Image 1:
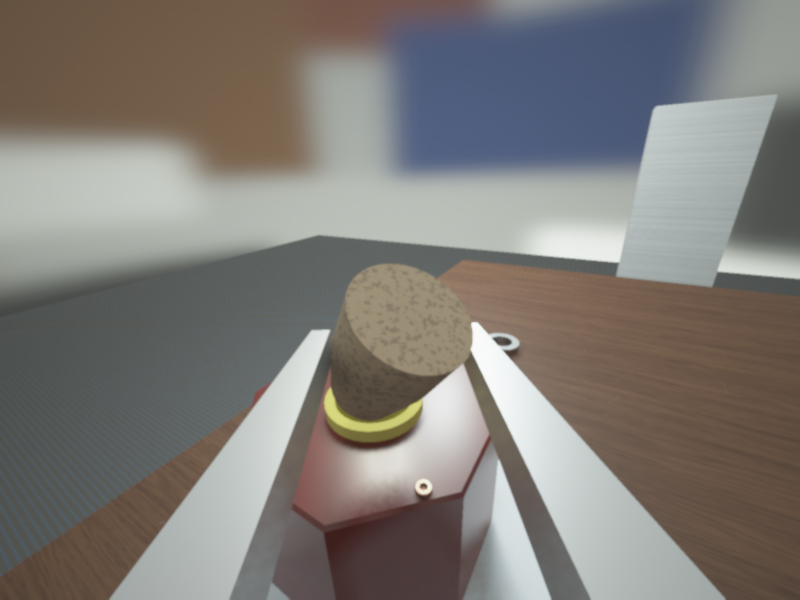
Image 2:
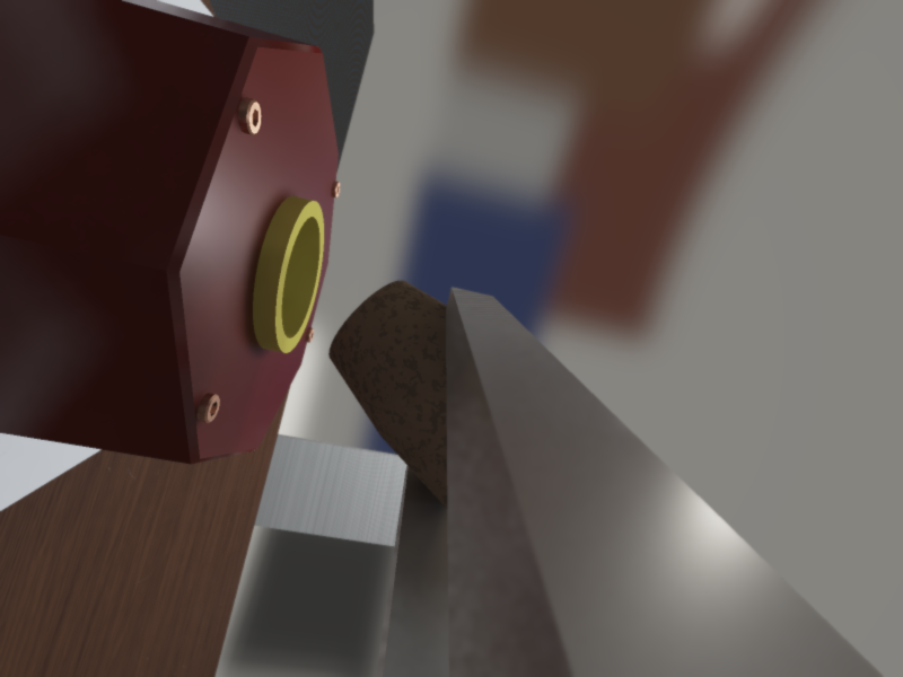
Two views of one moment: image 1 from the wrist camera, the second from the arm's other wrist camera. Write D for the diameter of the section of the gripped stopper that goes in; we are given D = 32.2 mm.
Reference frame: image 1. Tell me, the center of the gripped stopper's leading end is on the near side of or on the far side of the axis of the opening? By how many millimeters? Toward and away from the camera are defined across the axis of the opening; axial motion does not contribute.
21 mm to the near side
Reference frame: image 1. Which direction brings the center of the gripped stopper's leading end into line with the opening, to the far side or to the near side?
Far side
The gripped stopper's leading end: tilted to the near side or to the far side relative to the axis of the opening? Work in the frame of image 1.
Far side
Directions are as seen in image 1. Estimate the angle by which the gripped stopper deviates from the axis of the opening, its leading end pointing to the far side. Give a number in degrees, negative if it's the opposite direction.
29
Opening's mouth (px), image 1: (374, 395)
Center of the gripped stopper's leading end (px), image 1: (366, 384)
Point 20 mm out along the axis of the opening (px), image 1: (370, 353)
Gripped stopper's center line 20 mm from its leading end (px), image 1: (386, 353)
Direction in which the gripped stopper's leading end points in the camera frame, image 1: [-0.36, 0.63, 0.69]
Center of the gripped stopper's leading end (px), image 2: (370, 321)
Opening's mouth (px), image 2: (303, 278)
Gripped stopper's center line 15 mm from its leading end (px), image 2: (418, 366)
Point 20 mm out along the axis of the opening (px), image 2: (377, 295)
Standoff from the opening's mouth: 21 mm
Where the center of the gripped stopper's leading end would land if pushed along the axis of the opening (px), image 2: (274, 301)
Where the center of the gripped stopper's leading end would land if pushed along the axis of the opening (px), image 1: (371, 434)
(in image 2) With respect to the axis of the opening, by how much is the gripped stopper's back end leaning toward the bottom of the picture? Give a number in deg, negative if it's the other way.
29
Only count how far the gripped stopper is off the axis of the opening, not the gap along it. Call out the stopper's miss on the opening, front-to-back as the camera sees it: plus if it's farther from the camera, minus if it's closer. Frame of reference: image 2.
-20 mm
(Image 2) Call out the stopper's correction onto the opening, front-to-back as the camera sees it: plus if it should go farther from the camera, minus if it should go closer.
+20 mm
